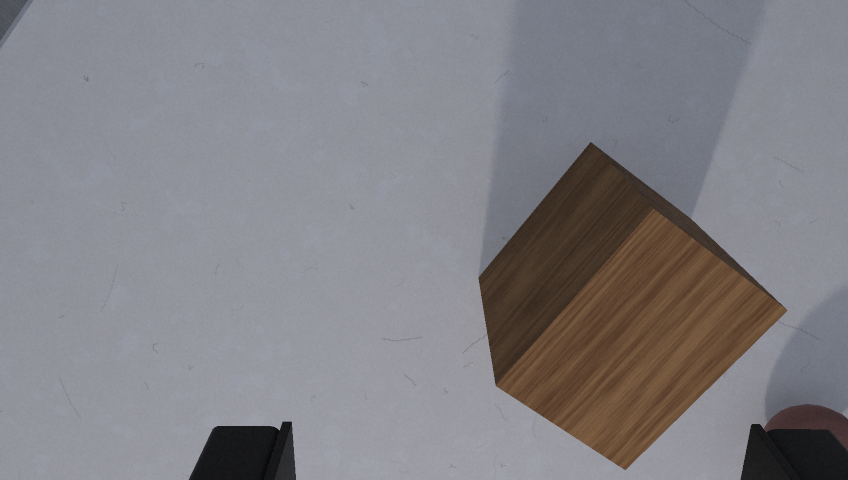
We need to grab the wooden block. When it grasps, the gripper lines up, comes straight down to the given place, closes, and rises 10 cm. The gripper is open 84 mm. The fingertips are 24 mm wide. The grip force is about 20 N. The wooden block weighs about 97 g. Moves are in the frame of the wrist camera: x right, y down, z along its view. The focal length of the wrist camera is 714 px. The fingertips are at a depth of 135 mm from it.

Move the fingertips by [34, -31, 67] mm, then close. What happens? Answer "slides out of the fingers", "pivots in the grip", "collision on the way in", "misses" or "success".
success
